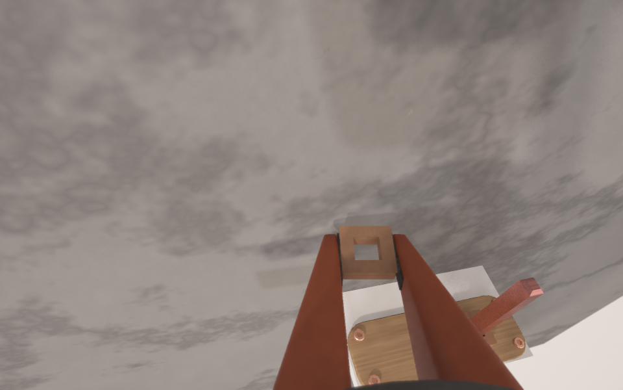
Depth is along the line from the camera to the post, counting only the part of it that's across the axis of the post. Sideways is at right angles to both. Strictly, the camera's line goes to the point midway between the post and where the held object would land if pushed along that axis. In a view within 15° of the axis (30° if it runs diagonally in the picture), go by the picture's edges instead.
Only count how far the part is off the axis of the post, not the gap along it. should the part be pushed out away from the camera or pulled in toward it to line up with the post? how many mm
pushed out away from the camera, 49.8 mm
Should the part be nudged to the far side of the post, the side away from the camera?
Yes
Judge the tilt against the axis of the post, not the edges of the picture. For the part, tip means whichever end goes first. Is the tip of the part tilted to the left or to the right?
The tip is tilted to the right.
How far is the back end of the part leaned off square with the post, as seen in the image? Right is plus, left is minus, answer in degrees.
-6°
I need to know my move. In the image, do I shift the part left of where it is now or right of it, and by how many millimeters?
Right of it, 43.0 mm
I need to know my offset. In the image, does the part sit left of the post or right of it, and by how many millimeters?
Left of it, 43.0 mm
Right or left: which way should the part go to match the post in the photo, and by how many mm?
Right, 43.0 mm
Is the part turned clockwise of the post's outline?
Yes.
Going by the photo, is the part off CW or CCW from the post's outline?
It's off 15° CW.
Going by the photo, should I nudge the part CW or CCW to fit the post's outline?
Nudge it 15° CCW.
